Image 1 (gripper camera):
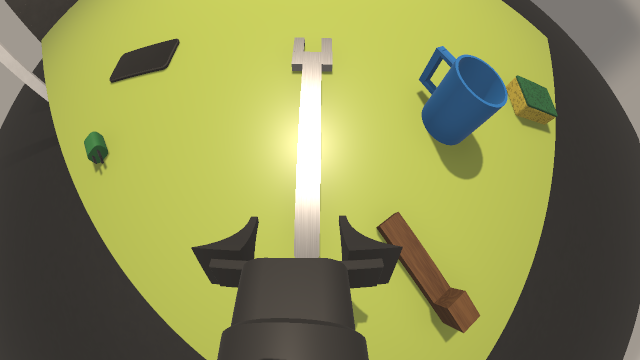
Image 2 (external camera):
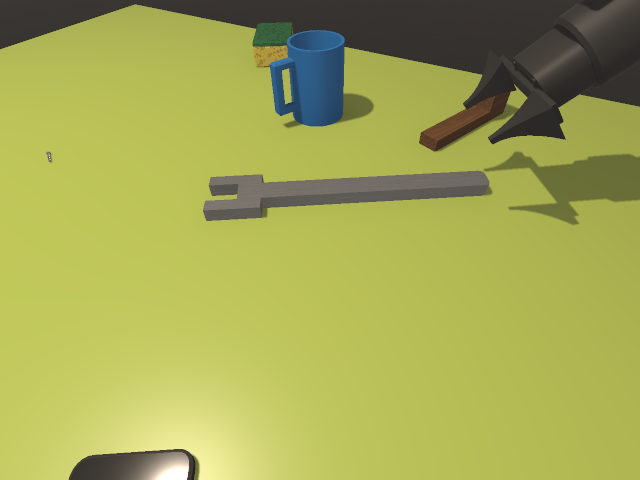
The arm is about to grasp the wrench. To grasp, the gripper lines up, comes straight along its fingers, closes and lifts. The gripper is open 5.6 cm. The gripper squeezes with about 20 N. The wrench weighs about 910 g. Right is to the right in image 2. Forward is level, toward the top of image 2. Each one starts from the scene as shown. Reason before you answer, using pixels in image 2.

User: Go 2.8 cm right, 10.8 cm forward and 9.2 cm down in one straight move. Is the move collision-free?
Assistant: Path of the gripper's tip: (476, 122) to (454, 143)
Height above the table: 8.1 cm to -1.0 cm
After 10.3 cm, a finger hits the stepped wooden block at (452, 127).
Answer: No.

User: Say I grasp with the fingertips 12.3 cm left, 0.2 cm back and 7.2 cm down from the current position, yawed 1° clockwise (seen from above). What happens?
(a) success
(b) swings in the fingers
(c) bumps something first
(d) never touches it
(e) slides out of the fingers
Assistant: Open fingertips: (337, 173) and (342, 207)
Their height above the table: 0.9 cm
Way in: clear.
The fingers overlap it by 1.2 cm from their tips.
Width at the pads: 2.4 cm
Once gripped, the pads press on it head-on.
Weight: about 910 g
Center of mass: (335, 191)
The pads can hold that.
Answer: a

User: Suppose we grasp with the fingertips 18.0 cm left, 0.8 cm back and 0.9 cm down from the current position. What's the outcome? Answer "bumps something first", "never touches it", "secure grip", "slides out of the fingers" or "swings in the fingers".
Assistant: Open fingertips: (278, 124) and (279, 158)
Their height above the table: 7.3 cm
Way in: clear.
Between the pads: nothing. They close 7.3 cm to the side of it.
Answer: never touches it

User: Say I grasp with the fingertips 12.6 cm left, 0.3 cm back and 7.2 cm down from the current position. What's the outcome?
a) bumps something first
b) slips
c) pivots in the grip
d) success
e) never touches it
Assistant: Open fingertips: (334, 173) and (340, 207)
Their height above the table: 1.0 cm
Way in: clear.
The fingers overlap it by 1.1 cm from their tips.
Width at the pads: 2.4 cm
Once gripped, the pads press on it head-on.
Weight: about 910 g
Center of mass: (335, 191)
The pads can hold that.
Answer: d

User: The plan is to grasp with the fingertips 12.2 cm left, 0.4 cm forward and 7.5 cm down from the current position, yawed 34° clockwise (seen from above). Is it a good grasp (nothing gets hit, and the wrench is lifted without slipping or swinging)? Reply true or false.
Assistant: Open fingertips: (327, 203) and (351, 173)
Their height above the table: 0.6 cm
Way in: clear.
The fingers overlap it by 1.6 cm from their tips.
They meet a corner or a slope.
That's too steep for friction to hold.
Answer: false
